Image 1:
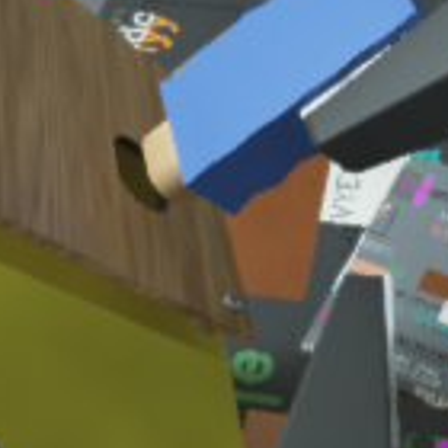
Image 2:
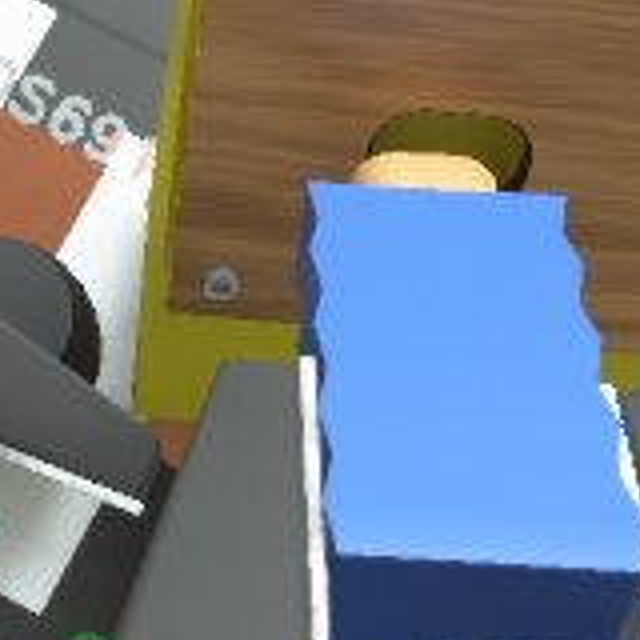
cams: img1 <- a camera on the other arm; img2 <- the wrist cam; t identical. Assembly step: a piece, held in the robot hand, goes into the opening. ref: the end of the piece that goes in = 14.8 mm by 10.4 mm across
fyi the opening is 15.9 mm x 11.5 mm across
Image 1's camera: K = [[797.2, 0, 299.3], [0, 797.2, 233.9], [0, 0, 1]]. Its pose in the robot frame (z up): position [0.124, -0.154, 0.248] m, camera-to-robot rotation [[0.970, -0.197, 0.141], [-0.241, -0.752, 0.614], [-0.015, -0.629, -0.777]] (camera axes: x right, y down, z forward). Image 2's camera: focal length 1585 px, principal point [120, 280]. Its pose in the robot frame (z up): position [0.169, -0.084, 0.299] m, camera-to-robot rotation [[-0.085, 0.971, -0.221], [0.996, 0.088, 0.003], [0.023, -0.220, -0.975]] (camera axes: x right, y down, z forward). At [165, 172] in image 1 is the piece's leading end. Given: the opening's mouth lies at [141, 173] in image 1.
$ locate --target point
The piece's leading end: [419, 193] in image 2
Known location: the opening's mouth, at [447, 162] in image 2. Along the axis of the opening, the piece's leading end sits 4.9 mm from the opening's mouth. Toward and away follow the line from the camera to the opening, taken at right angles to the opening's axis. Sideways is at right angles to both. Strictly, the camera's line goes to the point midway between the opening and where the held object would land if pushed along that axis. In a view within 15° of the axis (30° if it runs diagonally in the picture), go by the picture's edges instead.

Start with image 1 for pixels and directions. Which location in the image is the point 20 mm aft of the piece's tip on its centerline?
[252, 106]

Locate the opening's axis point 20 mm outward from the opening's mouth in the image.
[225, 108]

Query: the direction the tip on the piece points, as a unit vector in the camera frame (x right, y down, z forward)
[-0.78, 0.53, 0.34]

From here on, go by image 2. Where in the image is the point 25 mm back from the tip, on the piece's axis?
[443, 368]

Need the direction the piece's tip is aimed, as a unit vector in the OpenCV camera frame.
[0.06, -0.66, 0.75]

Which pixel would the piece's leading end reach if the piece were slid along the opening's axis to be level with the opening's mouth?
[415, 163]

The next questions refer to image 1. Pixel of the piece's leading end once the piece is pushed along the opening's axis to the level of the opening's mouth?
[145, 187]

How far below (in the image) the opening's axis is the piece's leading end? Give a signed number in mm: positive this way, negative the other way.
2.4

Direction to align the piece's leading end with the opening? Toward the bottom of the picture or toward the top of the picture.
Up

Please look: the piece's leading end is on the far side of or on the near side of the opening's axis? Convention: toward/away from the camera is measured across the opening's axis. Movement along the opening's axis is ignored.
Near side

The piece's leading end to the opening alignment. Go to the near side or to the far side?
Far side

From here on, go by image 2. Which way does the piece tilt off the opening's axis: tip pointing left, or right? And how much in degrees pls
0.0°
